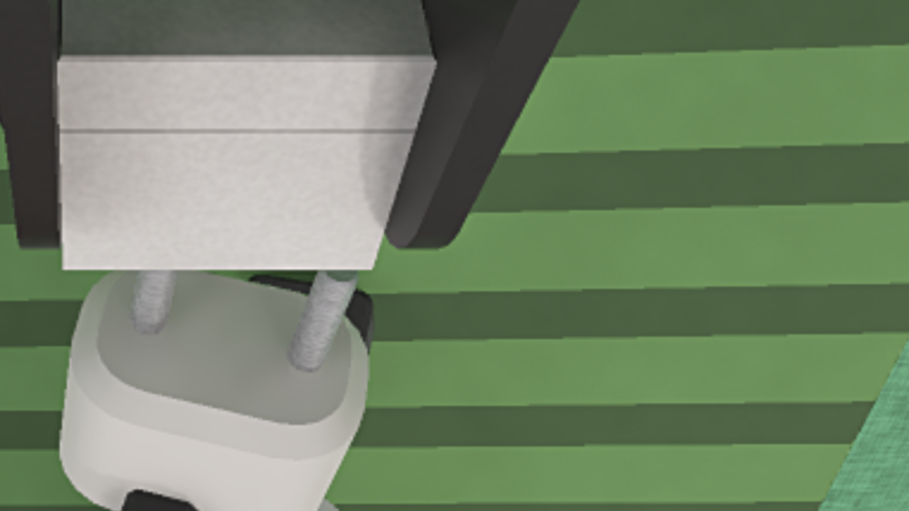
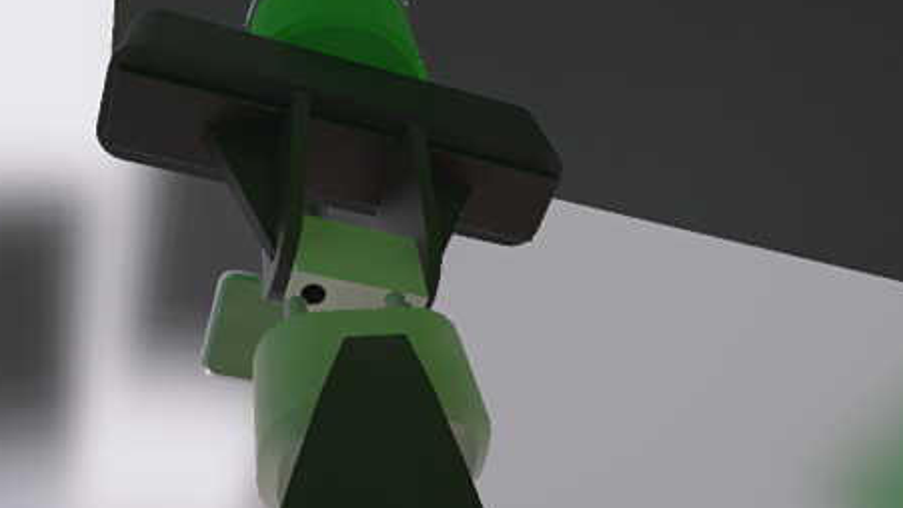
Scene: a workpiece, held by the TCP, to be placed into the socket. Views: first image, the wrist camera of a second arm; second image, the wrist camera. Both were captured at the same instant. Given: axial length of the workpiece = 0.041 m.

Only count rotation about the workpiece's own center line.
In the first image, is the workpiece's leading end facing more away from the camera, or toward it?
Toward

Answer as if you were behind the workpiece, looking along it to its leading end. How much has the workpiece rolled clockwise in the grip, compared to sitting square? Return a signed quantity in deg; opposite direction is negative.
6

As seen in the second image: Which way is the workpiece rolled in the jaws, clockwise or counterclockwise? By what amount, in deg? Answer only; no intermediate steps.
Clockwise, 6 degrees

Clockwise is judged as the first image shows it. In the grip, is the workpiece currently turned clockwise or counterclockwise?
Counterclockwise

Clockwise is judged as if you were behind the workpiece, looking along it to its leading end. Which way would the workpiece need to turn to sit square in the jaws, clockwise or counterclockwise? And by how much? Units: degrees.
Counterclockwise, 6 degrees
